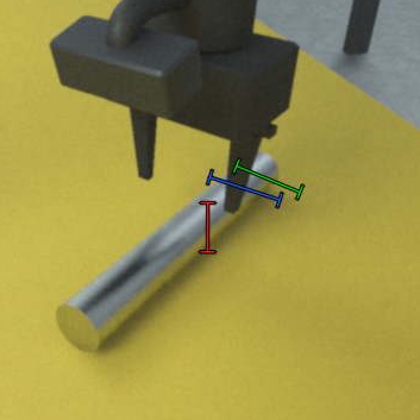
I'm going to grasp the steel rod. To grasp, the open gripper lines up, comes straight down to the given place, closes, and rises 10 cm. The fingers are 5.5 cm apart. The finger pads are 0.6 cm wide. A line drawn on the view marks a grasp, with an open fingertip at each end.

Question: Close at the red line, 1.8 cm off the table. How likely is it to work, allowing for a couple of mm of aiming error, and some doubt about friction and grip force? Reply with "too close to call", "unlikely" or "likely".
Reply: unlikely
